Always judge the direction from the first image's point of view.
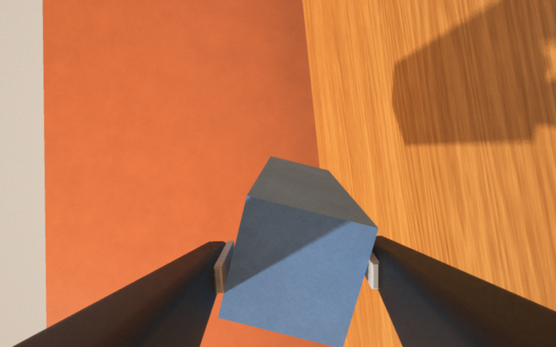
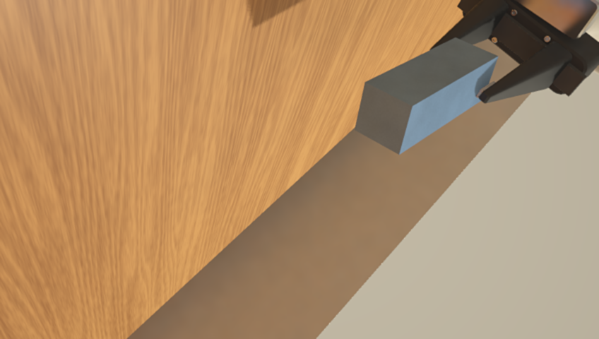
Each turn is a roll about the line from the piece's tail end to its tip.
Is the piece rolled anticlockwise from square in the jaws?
no
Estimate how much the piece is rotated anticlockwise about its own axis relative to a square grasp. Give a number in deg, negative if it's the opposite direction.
-17
